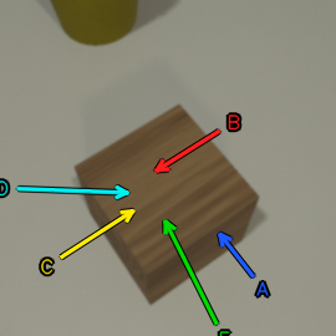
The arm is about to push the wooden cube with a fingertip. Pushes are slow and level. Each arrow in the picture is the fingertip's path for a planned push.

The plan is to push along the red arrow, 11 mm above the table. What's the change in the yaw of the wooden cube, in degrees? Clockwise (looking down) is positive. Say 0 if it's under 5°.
-20

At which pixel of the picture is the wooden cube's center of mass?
(164, 206)

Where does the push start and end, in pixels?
From (218, 131) to (156, 170)
